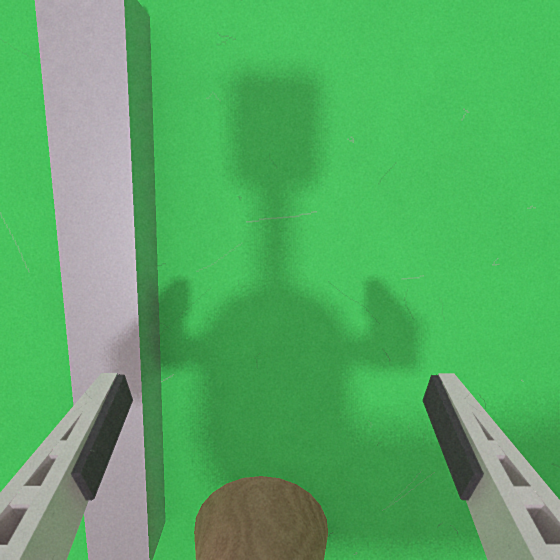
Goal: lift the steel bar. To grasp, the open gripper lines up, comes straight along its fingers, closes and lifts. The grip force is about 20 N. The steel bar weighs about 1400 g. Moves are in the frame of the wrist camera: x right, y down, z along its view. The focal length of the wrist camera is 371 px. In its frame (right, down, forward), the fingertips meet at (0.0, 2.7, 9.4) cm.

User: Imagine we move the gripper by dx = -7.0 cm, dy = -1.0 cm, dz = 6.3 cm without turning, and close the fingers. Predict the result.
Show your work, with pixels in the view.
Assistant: Open fingertips: (25, 321) and (202, 321)
Their height above the table: 1.5 cm
Way in: clear.
The fingers overlap it by 1.3 cm from their tips.
Width at the pads: 2.8 cm
Once gripped, the pads press on it head-on.
Weight: about 1400 g
Center of mass: (116, 319)
The pads can hold that.
Answer: It's held firmly, and lifts cleanly.

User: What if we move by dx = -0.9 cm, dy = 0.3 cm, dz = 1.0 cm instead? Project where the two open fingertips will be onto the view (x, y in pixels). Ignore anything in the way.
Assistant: (110, 387) and (378, 387)

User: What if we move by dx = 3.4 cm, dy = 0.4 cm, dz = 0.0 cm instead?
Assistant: (264, 401) and (559, 402)

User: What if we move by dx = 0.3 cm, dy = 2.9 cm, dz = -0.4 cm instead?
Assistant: (134, 511) and (444, 511)

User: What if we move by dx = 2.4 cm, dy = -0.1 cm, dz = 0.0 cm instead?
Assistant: (224, 381) and (519, 382)

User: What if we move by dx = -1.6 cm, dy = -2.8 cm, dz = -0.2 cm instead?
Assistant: (63, 274) and (366, 275)
